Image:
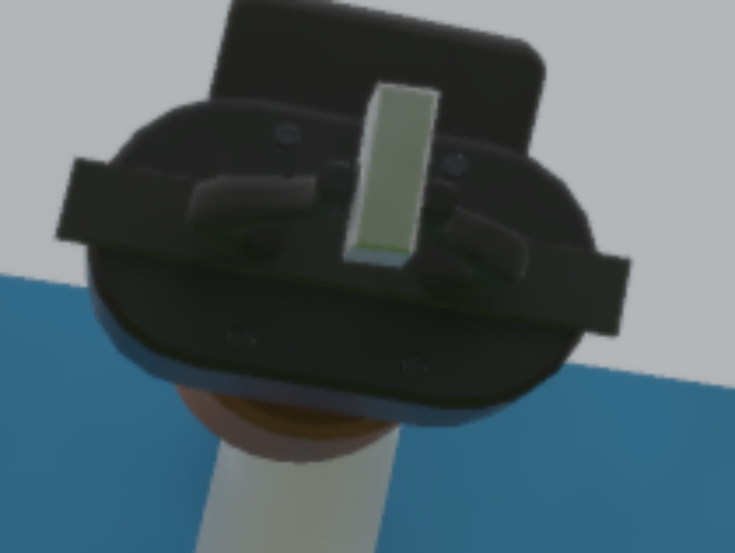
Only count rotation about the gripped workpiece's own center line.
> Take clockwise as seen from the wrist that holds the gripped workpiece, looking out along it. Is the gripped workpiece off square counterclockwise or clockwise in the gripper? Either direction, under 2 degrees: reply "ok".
clockwise
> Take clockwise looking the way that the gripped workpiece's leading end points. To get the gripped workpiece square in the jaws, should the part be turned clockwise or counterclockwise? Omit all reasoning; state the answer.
counterclockwise
